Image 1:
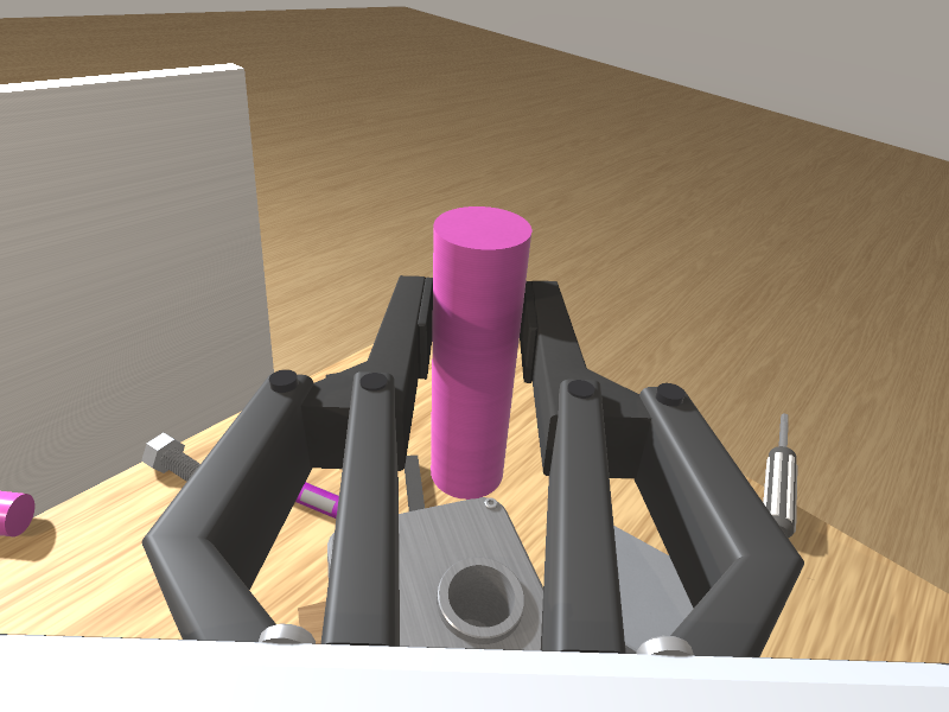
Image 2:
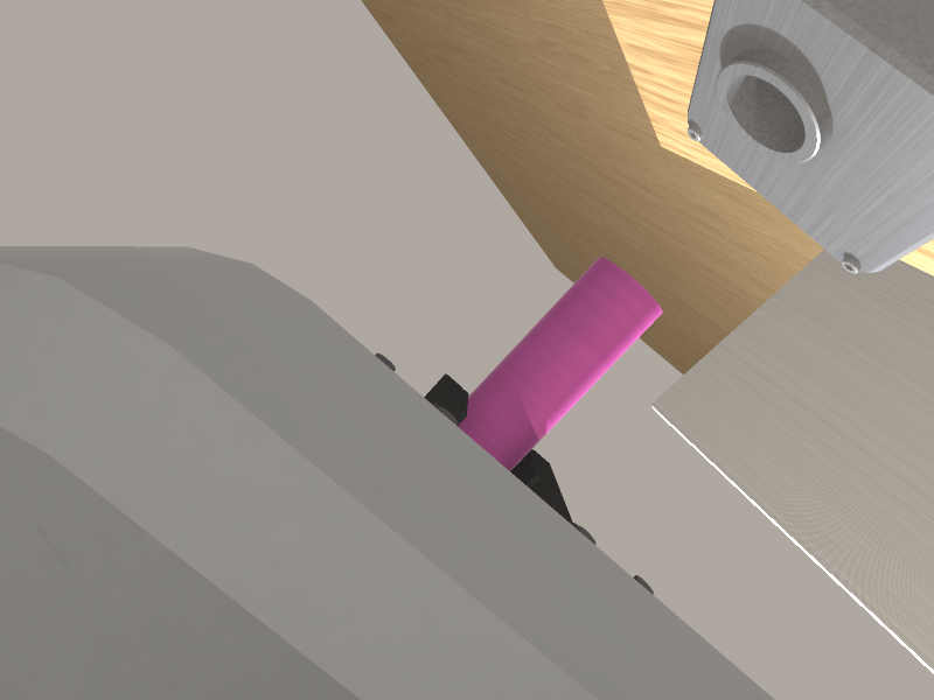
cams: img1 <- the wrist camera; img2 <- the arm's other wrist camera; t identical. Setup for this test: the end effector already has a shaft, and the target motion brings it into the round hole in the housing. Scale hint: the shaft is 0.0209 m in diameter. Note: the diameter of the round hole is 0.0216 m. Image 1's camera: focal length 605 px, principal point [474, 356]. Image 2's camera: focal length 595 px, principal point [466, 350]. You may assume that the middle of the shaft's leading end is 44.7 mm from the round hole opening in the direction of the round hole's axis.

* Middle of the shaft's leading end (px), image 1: [467, 470]
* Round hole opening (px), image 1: [481, 594]
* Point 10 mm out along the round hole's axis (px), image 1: [485, 576]
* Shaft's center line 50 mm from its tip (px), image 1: [476, 328]
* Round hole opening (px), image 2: [764, 115]
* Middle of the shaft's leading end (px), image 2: [629, 285]
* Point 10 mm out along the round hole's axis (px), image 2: [730, 147]
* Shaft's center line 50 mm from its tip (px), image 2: [493, 429]
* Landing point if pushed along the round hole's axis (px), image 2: [767, 159]
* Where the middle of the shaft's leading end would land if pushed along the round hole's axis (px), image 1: [451, 561]

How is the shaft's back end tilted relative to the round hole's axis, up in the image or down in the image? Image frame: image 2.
Down

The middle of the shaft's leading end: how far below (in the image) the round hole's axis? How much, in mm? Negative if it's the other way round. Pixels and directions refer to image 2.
+8.0

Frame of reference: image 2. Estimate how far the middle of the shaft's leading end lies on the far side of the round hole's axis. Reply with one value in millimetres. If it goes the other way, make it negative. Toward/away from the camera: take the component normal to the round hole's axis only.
+12.9

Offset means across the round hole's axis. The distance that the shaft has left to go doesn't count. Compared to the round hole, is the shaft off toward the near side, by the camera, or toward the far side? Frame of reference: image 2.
Toward the far side, 12.9 mm.
